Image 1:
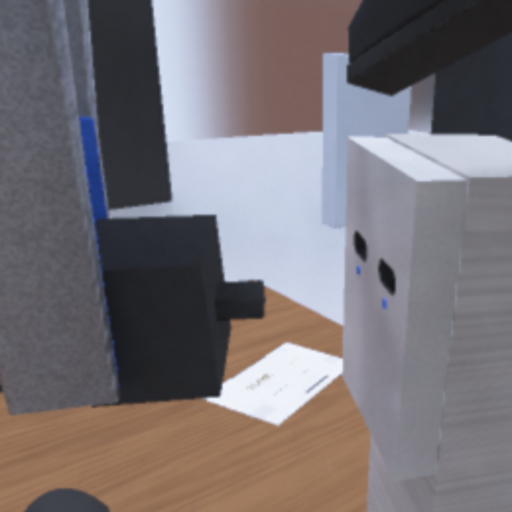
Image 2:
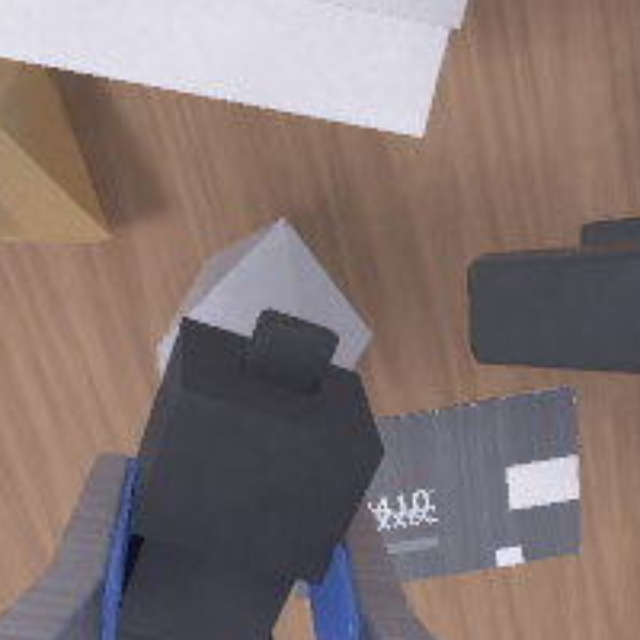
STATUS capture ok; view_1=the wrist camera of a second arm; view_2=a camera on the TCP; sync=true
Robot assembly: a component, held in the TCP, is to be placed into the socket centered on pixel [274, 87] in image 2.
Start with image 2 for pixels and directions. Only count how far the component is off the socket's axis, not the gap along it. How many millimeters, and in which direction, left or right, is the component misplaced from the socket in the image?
7.6 mm, right
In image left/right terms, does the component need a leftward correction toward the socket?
Yes
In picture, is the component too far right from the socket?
Yes
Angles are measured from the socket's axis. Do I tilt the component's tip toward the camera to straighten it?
No.
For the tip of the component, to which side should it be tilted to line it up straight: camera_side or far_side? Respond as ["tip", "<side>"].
["tip", "far_side"]
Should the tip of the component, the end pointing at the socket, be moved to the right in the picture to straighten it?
No
